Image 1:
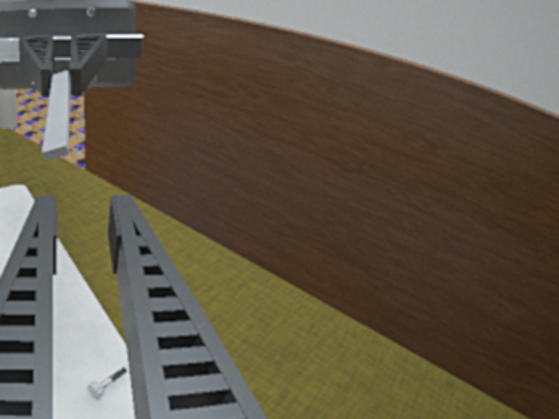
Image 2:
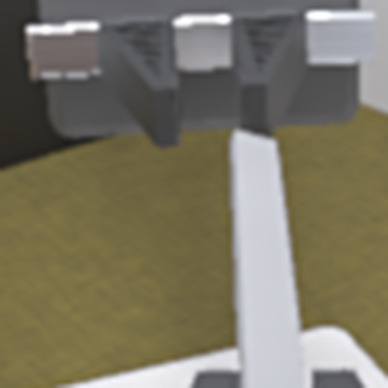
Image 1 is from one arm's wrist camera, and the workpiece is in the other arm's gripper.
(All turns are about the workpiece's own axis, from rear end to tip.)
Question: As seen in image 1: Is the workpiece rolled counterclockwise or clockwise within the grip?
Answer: Counterclockwise
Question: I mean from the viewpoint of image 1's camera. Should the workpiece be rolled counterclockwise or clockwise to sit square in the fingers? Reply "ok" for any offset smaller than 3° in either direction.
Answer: Clockwise
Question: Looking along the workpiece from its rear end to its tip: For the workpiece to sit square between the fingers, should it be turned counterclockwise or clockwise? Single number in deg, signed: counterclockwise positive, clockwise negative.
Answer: 17
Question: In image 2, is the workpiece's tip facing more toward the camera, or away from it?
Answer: Away
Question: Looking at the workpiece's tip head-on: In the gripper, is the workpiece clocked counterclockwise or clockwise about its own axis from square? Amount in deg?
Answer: Counterclockwise, 17°
